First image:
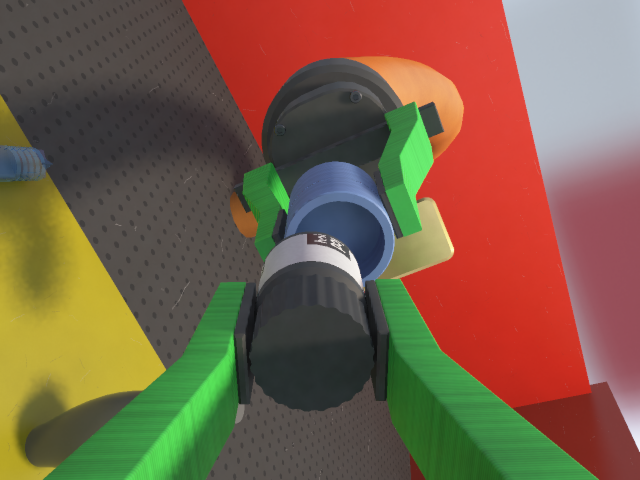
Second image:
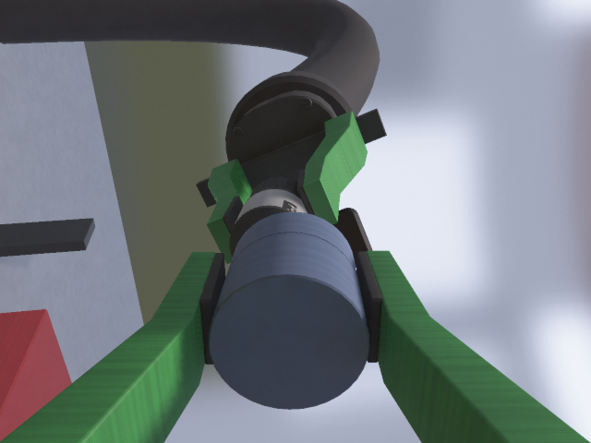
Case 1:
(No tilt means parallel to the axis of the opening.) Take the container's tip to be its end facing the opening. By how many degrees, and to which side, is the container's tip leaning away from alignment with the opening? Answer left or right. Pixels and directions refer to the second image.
2 degrees, left

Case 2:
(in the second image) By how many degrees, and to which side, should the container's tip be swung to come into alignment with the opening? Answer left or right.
2 degrees, right

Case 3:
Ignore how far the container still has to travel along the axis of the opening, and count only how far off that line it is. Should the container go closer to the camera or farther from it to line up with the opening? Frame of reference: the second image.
Closer

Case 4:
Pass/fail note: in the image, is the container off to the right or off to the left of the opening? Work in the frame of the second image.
Off to the left

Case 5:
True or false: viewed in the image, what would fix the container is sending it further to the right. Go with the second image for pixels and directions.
True
